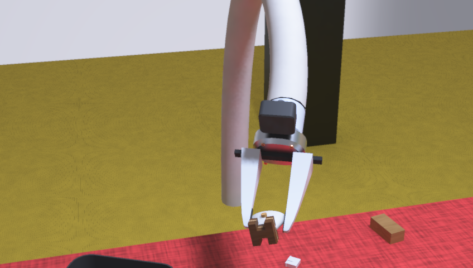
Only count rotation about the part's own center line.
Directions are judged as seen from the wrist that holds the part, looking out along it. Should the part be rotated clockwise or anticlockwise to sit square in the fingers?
Anticlockwise

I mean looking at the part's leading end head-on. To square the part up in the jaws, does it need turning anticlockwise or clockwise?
Clockwise

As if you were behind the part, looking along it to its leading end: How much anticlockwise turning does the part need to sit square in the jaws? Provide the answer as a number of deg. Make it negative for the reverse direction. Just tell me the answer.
14

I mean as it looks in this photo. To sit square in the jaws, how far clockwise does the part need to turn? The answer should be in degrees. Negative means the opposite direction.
14
